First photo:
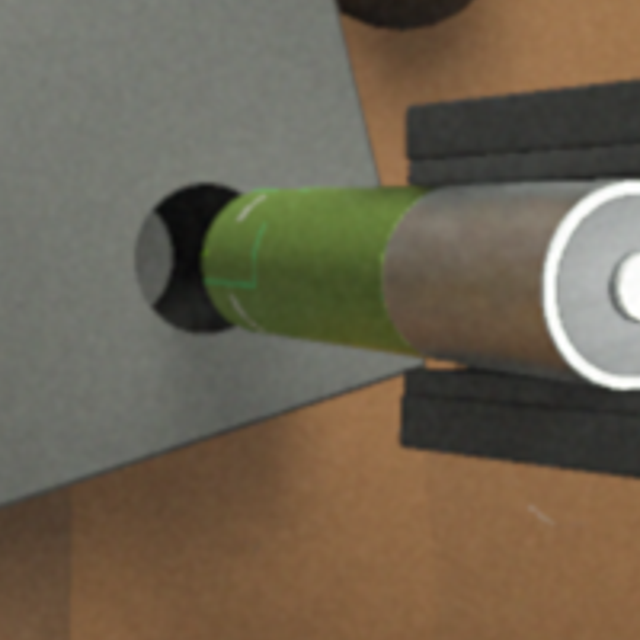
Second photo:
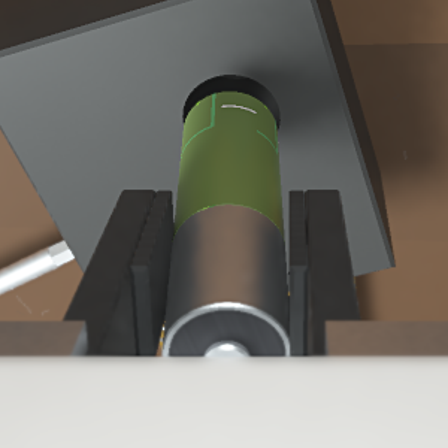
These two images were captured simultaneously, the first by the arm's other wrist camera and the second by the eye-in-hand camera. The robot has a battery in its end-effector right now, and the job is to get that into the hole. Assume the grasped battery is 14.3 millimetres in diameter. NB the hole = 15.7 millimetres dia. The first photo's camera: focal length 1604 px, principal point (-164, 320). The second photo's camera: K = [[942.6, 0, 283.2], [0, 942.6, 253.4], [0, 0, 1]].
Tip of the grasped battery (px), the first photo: (267, 261)
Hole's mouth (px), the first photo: (206, 258)
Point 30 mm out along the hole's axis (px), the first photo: (354, 260)
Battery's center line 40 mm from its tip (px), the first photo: (538, 279)
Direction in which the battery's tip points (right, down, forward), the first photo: [-0.24, -0.07, 0.97]
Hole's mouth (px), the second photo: (231, 118)
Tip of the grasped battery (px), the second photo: (230, 133)
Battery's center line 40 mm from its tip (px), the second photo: (228, 298)
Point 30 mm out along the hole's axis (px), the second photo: (224, 232)
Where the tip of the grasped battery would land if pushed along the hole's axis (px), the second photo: (232, 104)
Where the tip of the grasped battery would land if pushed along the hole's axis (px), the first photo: (229, 261)
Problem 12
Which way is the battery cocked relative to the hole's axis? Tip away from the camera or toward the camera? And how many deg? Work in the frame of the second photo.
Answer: Away, 3°
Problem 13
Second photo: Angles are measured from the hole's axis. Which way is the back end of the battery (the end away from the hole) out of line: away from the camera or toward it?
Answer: Toward it
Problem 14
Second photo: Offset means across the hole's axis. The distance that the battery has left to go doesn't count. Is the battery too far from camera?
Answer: No
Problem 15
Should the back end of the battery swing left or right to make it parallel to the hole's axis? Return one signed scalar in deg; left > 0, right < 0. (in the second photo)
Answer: +1
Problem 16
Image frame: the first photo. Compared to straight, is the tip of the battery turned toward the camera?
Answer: Yes
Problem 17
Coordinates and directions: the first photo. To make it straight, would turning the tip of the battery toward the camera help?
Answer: No
